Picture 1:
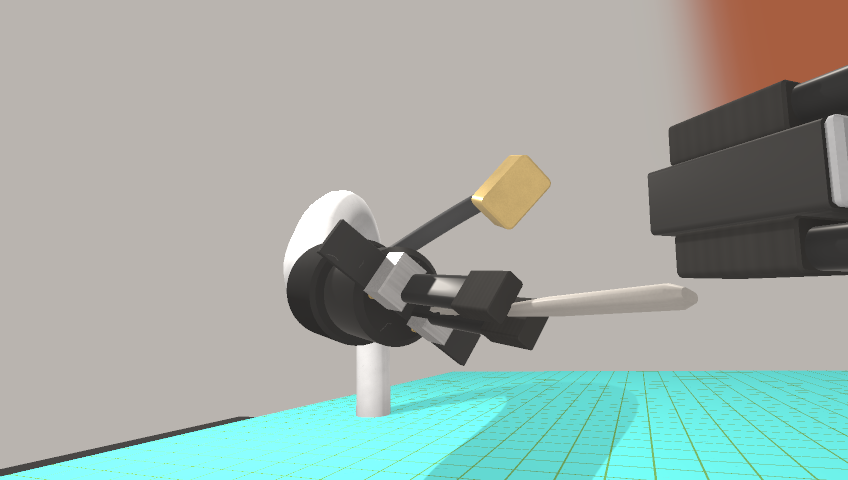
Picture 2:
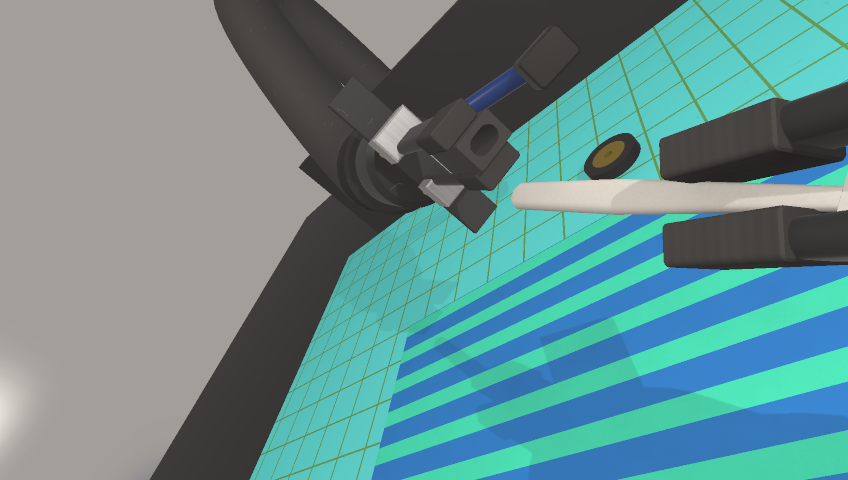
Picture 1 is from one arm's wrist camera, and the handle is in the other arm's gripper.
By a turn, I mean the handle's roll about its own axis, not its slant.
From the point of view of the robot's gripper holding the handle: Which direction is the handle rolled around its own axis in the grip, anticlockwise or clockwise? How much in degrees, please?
12 degrees clockwise
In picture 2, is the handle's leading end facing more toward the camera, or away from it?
away
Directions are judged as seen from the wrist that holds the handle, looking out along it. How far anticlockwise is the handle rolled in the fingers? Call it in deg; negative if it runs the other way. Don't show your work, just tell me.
-12
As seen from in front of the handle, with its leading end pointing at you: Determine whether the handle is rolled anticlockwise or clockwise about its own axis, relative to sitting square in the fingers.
anticlockwise
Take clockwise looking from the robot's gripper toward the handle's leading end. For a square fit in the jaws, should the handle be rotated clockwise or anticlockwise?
anticlockwise
